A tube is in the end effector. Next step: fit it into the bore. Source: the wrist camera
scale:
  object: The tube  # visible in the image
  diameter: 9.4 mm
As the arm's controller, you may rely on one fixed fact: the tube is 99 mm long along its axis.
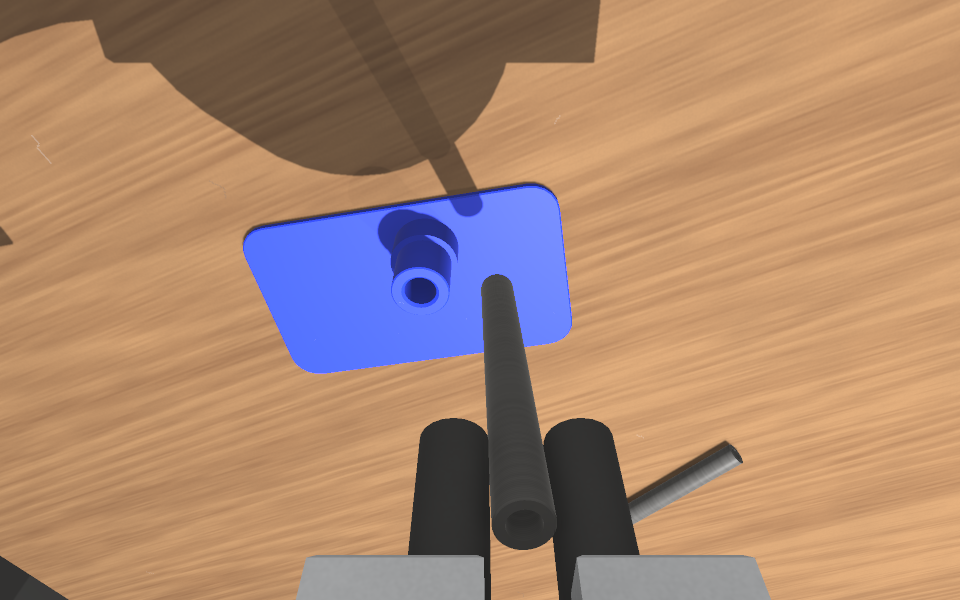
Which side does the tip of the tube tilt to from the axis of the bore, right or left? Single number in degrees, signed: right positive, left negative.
0
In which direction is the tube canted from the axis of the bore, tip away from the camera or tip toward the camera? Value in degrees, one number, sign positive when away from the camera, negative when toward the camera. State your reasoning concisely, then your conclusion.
Tip at [497, 289]
50 mm back along its center line: [506, 368]
If it were straight, that would be at [501, 415]
The difference has a component of 42.6 px toward the camera
At about 3.29 px/mm, that's 42.6 / 3.29 = 12.9 mm
Its tail end leans asin(12.9 / 50) = 15° that way, so its tip points away from the camera
=> +15
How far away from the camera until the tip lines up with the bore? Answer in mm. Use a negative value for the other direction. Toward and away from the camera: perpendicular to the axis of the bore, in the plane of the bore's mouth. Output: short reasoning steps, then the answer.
Tip at [497, 289], bore at [420, 292]
Gap along the axis ≈ 10.1 mm
Pushed straight in, it lands at [496, 270]
Its miss has a component of 26.2 px toward the camera
Scale that way ≈ 2.68 px/mm
Offset = 26.2 / 2.68 = 9.8 mm
=> +9.8
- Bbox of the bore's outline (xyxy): [404, 279, 436, 305]
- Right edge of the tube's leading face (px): [513, 290]
